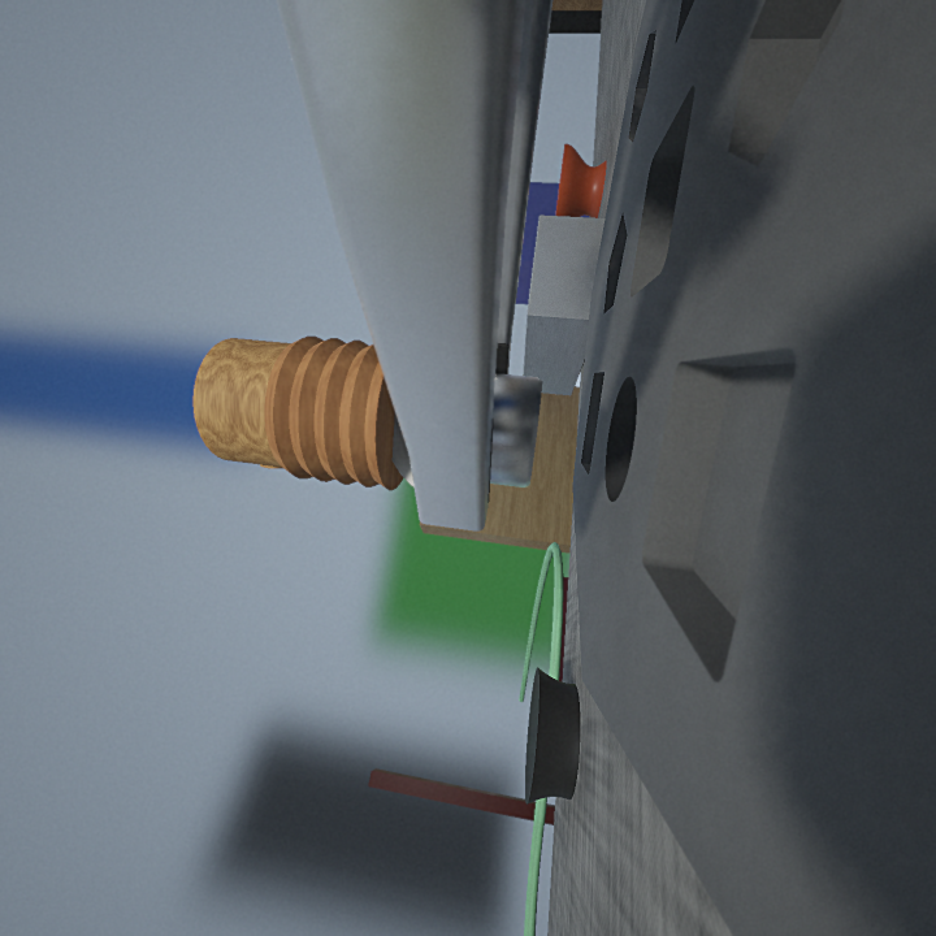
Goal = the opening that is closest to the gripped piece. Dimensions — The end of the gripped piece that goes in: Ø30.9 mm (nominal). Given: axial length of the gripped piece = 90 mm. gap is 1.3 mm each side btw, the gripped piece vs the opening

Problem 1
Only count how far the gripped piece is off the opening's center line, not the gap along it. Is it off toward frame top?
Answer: No
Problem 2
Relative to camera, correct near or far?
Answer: Near
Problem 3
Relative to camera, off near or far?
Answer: Far
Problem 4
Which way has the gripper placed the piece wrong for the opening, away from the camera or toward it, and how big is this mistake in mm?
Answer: Away from the camera, 2.7 mm.
